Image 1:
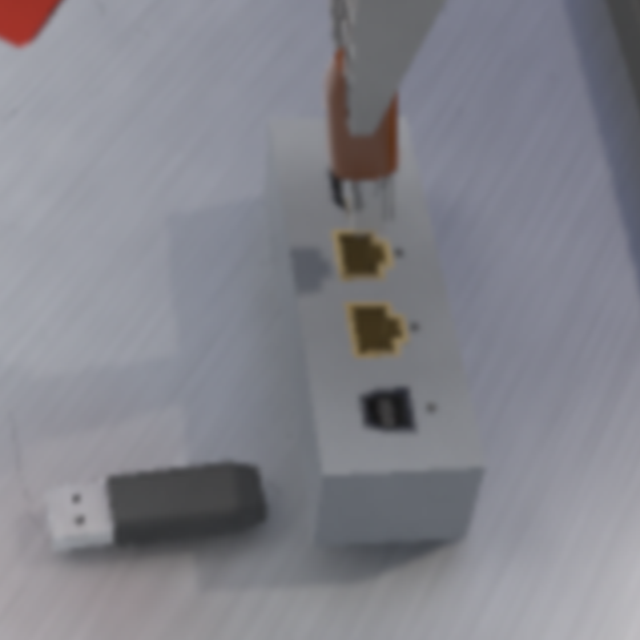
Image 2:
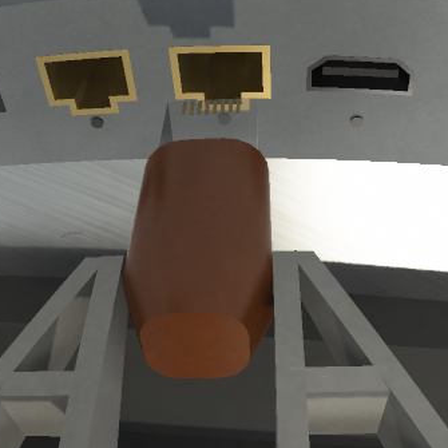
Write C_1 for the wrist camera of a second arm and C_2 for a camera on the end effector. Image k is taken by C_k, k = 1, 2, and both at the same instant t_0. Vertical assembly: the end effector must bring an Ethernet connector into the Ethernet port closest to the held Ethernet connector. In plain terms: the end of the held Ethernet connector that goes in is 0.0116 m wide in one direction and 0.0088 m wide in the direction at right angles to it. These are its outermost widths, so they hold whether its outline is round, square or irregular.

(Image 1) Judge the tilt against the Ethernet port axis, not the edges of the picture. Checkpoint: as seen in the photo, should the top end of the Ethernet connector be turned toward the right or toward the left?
right

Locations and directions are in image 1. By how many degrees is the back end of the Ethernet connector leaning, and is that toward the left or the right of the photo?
7°, toward the left.

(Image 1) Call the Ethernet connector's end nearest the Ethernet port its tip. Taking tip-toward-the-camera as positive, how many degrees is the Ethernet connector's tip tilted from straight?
2 degrees

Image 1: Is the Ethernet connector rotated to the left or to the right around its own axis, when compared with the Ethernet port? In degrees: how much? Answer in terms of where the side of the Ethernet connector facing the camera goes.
0°

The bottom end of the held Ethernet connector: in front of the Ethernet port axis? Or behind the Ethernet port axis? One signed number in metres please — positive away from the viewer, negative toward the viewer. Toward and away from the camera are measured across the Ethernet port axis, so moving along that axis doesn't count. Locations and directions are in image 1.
+0.0001

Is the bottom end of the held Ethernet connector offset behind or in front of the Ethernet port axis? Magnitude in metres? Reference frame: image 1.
Behind, 0.0001 m
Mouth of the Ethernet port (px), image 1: (358, 254)
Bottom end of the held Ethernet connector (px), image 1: (364, 215)
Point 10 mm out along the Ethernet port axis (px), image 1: (362, 220)
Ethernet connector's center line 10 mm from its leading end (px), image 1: (363, 178)
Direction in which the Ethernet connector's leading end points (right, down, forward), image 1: [0.11, 0.67, 0.74]
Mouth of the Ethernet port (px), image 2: (220, 72)
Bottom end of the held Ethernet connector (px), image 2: (213, 119)
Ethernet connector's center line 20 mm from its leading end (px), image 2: (205, 211)
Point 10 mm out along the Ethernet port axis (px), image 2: (214, 111)
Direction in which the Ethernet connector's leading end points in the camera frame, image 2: [0.01, -0.79, 0.62]
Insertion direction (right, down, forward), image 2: [0.06, -0.85, 0.53]
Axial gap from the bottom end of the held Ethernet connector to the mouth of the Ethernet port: 0.0115 m
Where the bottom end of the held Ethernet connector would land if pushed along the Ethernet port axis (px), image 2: (221, 74)
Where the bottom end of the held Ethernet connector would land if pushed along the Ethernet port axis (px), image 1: (359, 254)
